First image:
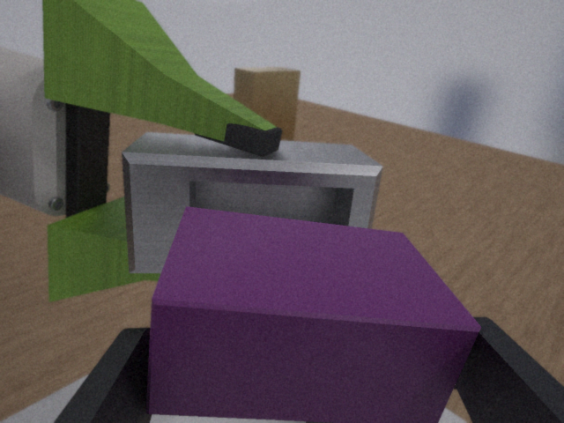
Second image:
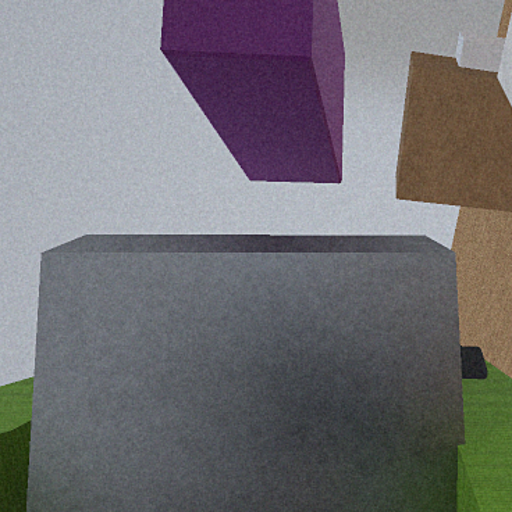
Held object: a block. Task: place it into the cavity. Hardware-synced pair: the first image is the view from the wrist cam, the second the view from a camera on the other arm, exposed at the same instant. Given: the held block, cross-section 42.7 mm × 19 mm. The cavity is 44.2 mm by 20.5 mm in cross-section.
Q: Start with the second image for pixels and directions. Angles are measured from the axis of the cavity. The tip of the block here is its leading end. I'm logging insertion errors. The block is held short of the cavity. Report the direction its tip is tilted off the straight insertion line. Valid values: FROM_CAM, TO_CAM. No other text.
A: FROM_CAM
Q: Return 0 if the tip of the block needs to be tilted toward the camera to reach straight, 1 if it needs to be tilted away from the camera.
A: 0
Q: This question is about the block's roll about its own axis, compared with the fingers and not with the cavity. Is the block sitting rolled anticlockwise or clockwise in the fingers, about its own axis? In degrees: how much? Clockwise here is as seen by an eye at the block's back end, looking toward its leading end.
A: 11 deg clockwise
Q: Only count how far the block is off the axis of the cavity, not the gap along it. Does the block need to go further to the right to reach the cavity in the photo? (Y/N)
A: Y
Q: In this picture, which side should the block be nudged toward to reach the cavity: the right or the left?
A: It should be nudged toward the right.
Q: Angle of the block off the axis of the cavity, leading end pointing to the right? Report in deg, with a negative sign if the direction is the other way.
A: -2
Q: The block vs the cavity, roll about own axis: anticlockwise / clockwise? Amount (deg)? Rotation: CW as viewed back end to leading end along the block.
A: 5 deg clockwise
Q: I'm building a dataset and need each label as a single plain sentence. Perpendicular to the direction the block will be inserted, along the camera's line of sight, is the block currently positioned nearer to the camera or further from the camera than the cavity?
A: It is positioned further from the camera.
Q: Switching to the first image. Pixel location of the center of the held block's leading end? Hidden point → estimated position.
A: [290, 261]
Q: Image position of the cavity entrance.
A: [271, 220]
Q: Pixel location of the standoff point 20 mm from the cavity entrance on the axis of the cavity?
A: [279, 253]
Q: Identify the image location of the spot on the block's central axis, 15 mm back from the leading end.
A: [299, 307]
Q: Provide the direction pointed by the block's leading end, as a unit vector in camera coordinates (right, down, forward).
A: [-0.08, -0.39, 0.92]
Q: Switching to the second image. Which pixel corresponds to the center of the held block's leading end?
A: [272, 134]
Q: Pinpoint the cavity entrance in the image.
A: [291, 306]
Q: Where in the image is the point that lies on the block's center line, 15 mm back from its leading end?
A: [276, 51]
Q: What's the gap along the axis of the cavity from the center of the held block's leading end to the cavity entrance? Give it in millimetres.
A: 29 mm
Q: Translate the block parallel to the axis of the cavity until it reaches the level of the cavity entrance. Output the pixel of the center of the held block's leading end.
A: [273, 307]
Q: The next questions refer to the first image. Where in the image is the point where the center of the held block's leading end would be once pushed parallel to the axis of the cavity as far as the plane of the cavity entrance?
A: [275, 210]
